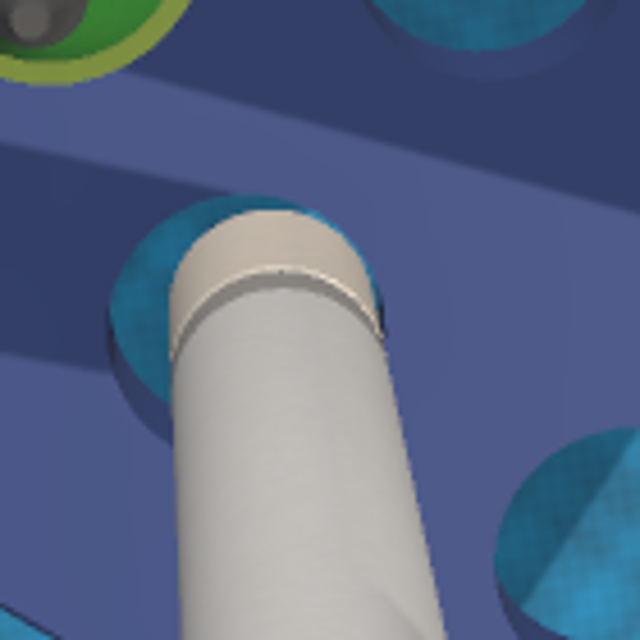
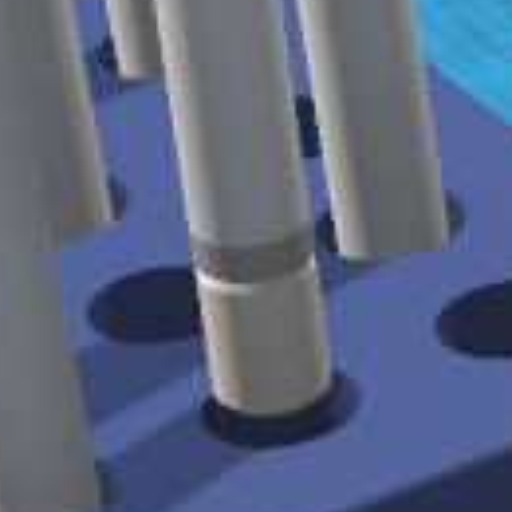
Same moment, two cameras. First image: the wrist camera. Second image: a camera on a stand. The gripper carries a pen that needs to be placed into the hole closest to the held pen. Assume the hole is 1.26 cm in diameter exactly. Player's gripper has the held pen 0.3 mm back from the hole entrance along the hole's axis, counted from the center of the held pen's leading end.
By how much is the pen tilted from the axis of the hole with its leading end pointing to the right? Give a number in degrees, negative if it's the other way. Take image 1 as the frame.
-1
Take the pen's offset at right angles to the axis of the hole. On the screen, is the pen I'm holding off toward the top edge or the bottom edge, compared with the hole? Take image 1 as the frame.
top
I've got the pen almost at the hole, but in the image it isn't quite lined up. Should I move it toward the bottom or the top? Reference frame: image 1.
bottom
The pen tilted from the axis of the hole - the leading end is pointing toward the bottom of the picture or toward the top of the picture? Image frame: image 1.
up
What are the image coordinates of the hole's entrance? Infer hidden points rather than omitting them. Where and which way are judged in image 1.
(245, 331)
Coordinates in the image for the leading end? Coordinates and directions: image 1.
(270, 304)
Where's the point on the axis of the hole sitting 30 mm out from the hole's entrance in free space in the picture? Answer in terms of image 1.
(258, 499)
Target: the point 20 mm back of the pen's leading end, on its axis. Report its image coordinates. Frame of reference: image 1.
(284, 421)
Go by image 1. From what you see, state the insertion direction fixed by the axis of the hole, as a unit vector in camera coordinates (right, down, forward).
[0.04, -0.29, 0.96]
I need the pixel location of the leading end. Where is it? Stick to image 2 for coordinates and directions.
(274, 393)
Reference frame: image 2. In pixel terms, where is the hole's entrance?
(281, 406)
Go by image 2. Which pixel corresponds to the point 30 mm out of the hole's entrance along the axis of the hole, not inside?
(221, 66)
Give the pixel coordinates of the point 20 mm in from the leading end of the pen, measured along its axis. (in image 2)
(242, 170)
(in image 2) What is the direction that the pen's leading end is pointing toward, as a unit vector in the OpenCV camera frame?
[0.01, 0.84, 0.55]
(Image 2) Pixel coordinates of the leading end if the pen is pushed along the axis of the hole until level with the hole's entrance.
(274, 396)
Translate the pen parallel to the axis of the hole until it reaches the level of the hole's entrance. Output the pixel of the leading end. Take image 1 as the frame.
(270, 303)
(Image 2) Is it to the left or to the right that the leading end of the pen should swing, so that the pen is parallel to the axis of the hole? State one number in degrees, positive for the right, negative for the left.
2
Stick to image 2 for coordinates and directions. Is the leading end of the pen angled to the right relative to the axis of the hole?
no
